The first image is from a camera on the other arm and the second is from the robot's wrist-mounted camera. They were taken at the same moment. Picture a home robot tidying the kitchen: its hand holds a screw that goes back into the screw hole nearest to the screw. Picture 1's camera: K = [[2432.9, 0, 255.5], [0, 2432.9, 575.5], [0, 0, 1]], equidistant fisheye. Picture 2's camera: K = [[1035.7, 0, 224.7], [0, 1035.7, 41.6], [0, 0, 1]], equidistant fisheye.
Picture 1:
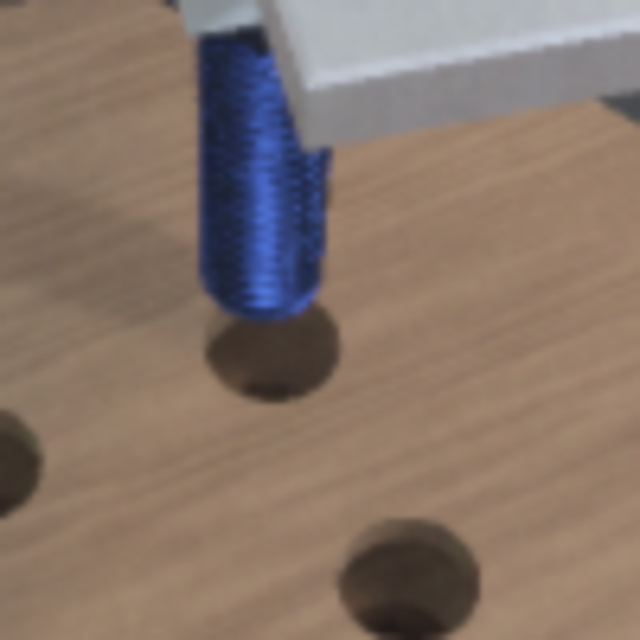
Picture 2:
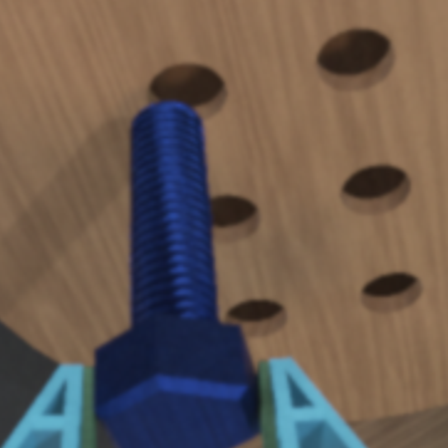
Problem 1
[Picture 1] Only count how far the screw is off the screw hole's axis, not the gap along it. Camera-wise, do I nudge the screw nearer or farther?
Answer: nearer
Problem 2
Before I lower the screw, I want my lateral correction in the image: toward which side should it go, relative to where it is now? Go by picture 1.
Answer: The right.
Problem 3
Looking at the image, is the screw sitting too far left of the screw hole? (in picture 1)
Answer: Yes
